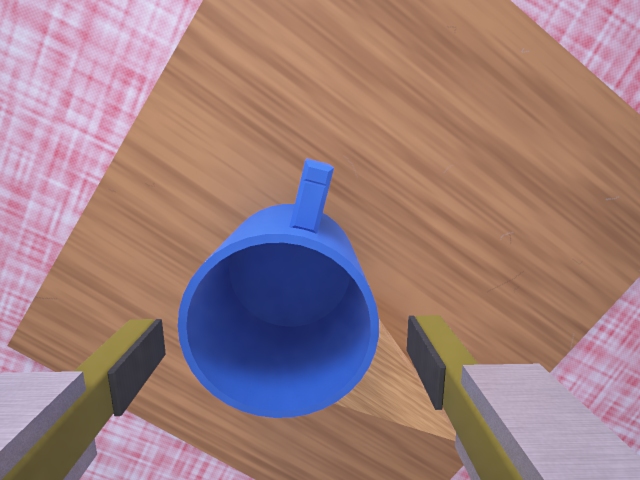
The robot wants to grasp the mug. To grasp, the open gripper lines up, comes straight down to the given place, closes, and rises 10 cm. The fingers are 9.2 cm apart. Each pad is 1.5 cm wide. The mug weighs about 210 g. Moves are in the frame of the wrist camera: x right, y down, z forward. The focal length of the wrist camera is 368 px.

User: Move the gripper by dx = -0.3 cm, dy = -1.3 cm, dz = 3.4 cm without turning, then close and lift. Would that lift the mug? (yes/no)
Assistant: yes

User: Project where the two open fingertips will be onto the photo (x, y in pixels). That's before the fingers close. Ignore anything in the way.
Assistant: (189, 290) and (384, 288)

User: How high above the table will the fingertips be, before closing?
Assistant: 5.6 cm

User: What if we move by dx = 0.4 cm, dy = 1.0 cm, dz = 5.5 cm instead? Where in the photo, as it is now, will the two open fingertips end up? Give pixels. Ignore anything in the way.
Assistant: (215, 328) and (389, 325)

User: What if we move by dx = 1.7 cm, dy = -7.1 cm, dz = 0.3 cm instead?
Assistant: (211, 151) and (448, 150)
